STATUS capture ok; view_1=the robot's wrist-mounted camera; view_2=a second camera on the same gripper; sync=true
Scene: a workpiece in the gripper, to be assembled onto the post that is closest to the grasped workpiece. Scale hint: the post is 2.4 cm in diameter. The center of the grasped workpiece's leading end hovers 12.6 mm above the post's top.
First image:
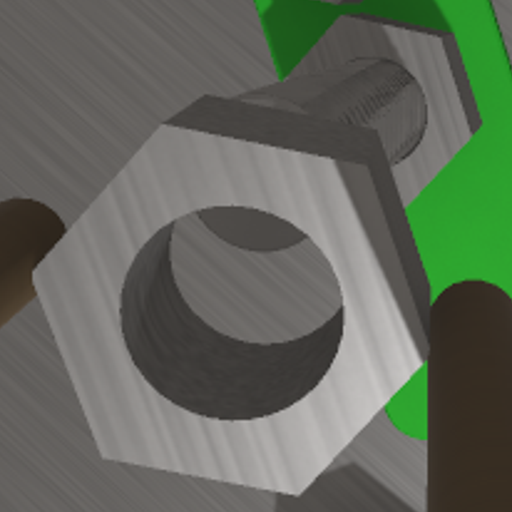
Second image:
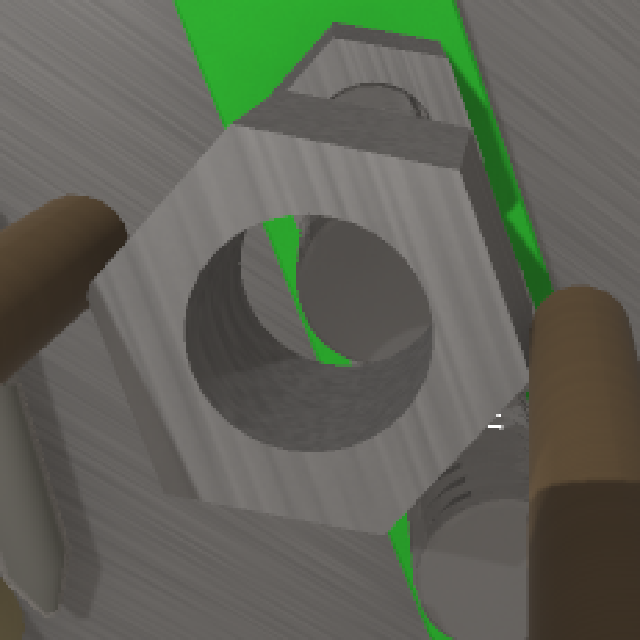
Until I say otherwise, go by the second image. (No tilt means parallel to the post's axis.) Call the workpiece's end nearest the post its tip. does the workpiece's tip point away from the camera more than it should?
yes
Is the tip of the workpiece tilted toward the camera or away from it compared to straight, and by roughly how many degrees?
Away from the camera, 3.3°
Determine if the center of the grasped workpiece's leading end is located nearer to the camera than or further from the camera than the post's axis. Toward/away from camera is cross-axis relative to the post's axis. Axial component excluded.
Nearer
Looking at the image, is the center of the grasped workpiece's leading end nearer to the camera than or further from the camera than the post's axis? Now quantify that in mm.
Nearer, 8.1 mm
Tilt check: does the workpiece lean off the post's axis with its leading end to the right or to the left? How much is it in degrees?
Right, 9.8°
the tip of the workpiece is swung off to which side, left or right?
right
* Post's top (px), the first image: (257, 174)
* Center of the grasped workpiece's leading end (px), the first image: (264, 254)
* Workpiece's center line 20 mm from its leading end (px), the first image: (232, 313)
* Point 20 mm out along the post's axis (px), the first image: (200, 204)
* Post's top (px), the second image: (388, 285)
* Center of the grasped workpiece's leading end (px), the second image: (345, 266)
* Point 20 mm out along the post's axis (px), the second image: (396, 354)
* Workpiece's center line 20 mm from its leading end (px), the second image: (310, 333)
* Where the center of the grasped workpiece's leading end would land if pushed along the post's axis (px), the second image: (344, 229)
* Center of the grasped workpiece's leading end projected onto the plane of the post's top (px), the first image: (294, 230)
